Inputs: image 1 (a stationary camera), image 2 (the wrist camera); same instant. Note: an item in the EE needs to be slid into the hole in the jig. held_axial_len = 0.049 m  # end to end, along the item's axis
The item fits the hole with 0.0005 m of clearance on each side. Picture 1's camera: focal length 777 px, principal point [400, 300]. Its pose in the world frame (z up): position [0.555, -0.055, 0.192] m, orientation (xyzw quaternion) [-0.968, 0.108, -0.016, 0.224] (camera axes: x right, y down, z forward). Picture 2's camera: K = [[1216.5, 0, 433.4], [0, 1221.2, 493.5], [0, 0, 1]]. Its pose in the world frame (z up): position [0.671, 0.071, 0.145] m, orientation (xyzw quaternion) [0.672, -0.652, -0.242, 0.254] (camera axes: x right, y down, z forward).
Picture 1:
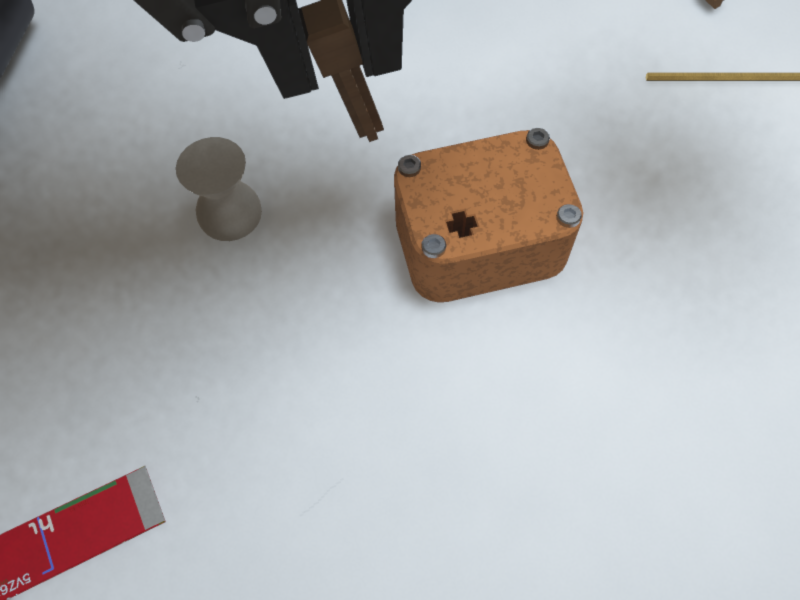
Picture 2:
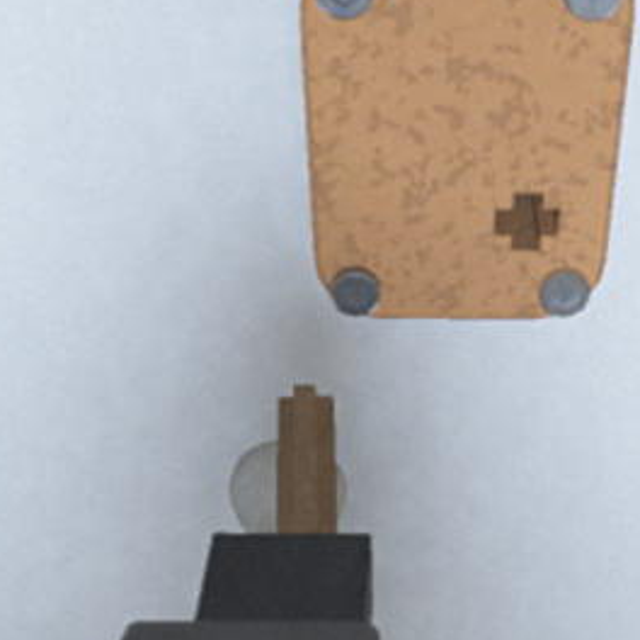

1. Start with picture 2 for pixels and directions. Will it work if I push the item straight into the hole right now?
No. Tilt the item's tail end 4° left and 11° to the near side, pivoting on its tip. Shift the item 28.6 mm right and 19.5 mm to the near side. Then guide it straight in.
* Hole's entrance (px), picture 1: [461, 223]
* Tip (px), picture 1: [370, 130]
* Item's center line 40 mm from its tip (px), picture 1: [332, 40]
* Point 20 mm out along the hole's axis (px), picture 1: [465, 183]
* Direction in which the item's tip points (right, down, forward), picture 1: [0.19, 0.33, 0.93]
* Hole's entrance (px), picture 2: [526, 224]
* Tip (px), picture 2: [306, 403]
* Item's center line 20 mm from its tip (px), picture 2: [307, 526]
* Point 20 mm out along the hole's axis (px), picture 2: [537, 308]
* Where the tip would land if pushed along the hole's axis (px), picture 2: [313, 347]
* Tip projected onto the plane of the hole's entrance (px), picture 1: [373, 157]
